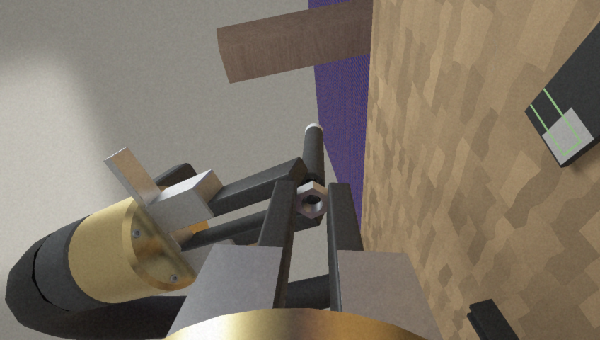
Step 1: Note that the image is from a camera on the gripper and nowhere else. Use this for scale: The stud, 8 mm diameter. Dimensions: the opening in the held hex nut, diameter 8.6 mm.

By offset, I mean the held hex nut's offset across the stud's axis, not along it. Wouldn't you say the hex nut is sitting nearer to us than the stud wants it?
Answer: Yes
